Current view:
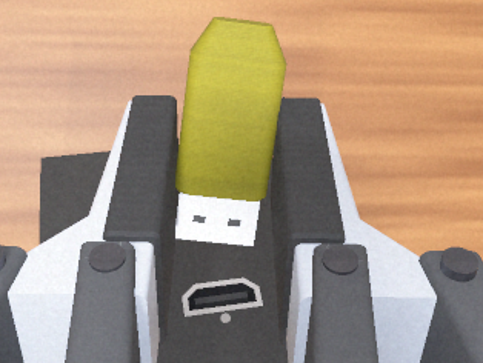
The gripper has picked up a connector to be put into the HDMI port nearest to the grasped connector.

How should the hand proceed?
Tilt the connector's tail end 3 degrees to the left and 31 degrees nearer to the camera, pivoting on its tip. Roll it 10 degrees anticlockwise, as seen from its tail end. Shift the connector 2.4 mm to the right and 3.6 mm further from the camera. Then guide it straight in.

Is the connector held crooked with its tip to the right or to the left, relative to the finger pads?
left

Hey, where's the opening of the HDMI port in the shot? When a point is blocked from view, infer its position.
[221, 295]

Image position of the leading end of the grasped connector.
[213, 237]

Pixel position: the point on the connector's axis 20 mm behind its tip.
[228, 131]

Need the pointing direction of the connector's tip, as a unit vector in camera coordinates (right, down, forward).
[-0.13, 0.96, 0.24]

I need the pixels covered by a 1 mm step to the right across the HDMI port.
4.8

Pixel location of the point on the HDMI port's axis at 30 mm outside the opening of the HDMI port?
[228, 213]

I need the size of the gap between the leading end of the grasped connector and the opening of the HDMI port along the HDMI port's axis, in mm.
27.4

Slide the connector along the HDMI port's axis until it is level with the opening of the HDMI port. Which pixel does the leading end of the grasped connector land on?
[208, 310]

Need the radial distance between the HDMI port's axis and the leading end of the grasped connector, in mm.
4.3
